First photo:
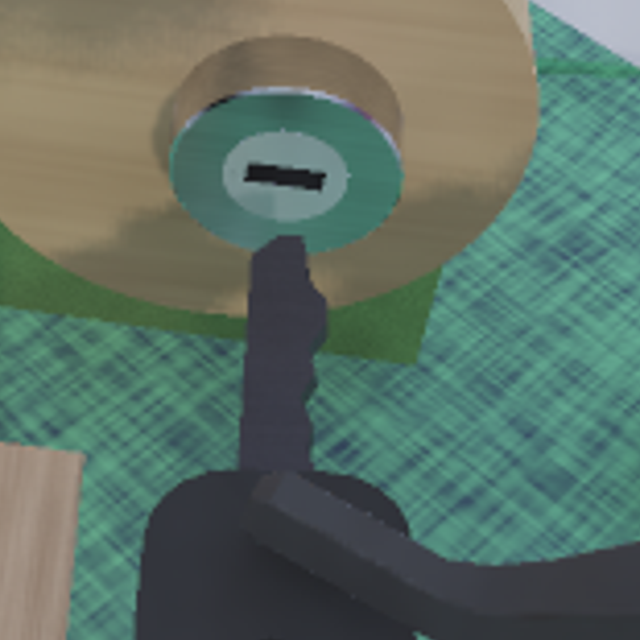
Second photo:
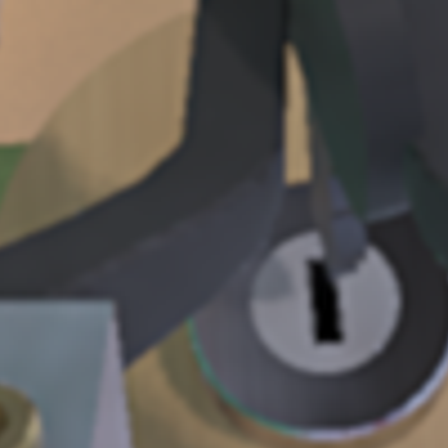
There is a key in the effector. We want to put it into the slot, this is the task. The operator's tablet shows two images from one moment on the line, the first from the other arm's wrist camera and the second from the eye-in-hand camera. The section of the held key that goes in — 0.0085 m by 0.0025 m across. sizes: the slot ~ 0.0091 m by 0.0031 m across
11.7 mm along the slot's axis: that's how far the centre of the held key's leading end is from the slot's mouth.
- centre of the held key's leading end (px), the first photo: (291, 242)
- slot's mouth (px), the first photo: (284, 176)
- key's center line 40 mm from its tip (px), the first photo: (277, 552)
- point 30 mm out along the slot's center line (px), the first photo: (278, 379)
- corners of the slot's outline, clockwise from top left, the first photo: (247, 161), (326, 172), (322, 191), (244, 180)
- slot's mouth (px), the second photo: (324, 300)
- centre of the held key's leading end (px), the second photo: (340, 263)
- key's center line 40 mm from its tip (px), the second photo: (331, 41)
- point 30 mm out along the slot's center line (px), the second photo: (321, 172)
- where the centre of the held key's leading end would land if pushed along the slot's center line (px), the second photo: (340, 307)
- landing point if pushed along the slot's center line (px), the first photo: (293, 168)

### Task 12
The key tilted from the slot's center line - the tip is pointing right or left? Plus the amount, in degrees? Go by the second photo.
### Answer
right, 1°

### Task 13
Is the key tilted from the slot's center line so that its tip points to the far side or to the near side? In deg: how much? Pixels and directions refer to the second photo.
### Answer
near side, 1°

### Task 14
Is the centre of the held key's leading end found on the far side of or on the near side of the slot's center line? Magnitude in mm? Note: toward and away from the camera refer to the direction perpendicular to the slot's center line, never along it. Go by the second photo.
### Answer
near side, 0.7 mm

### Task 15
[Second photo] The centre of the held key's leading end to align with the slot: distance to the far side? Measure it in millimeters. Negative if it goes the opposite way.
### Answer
+0.7

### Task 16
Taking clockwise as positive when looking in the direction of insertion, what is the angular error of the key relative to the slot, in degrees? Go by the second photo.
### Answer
-12°

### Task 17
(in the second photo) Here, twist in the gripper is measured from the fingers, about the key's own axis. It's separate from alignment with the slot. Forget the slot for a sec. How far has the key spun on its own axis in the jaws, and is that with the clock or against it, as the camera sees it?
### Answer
17 degrees against the clock

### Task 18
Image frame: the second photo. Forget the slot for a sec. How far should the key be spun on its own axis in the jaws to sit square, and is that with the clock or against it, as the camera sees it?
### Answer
17 degrees with the clock

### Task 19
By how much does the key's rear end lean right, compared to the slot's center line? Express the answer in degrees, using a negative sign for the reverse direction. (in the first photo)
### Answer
-1
